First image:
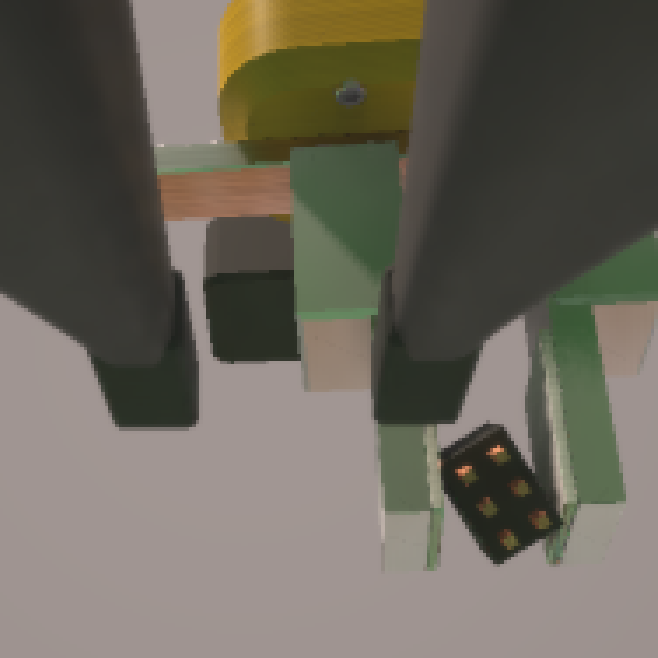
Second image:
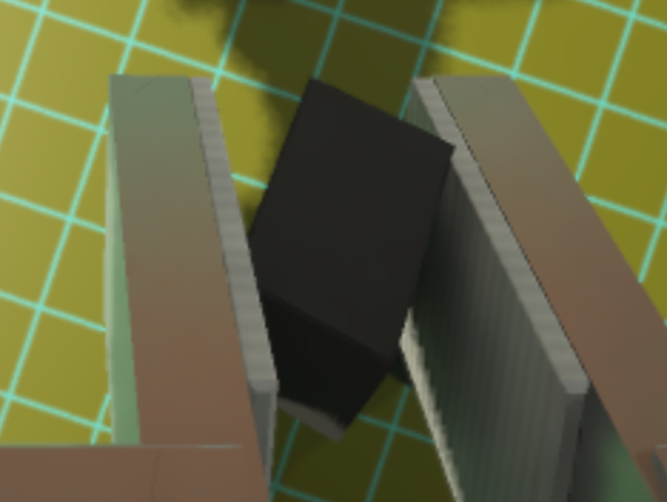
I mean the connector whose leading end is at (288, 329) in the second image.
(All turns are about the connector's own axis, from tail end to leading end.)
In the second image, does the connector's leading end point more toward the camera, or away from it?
Away
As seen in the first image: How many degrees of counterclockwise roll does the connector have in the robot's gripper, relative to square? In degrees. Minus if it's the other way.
29
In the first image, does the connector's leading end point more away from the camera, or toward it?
Toward
